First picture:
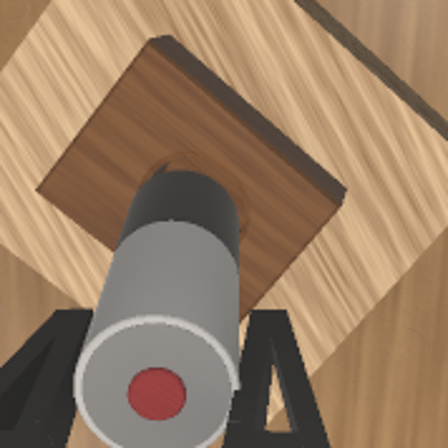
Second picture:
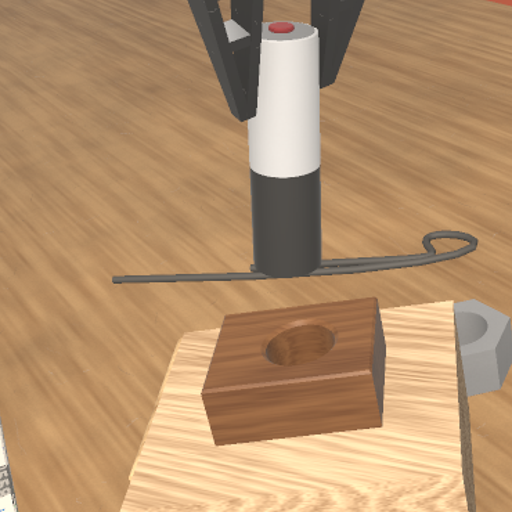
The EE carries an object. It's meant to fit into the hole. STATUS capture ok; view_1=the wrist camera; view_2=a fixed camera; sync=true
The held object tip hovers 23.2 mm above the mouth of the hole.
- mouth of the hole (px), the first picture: (193, 208)
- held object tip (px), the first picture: (184, 223)
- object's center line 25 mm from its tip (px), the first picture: (176, 272)
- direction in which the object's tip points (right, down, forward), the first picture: [-0.15, -0.44, 0.89]
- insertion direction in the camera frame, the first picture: [0.00, -0.37, 0.93]
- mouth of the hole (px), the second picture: (299, 341)
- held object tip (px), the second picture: (287, 262)
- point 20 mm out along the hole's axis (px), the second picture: (285, 280)
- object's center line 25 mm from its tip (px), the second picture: (285, 178)
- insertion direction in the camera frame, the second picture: [0.14, 0.91, 0.40]
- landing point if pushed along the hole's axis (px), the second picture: (303, 333)
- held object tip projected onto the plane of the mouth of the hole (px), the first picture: (208, 196)
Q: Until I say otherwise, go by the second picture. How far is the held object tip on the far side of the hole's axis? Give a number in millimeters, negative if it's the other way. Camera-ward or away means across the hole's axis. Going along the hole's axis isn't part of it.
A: +3
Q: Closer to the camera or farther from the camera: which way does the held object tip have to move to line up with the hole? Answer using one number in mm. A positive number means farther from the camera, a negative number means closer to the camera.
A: -3
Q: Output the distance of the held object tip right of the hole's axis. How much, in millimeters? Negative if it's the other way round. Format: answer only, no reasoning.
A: +2
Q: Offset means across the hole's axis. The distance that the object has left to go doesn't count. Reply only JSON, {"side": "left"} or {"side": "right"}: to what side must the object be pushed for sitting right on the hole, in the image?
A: {"side": "left"}
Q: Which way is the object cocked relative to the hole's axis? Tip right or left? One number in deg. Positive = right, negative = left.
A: -10
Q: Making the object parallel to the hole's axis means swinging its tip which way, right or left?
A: right
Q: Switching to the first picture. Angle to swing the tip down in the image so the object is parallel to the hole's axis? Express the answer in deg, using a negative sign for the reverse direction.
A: +4
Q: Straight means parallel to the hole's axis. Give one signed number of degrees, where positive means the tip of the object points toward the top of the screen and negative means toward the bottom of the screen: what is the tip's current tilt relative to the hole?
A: 4
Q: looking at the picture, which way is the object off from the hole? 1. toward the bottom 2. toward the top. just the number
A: 2
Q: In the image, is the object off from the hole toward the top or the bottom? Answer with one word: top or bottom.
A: top
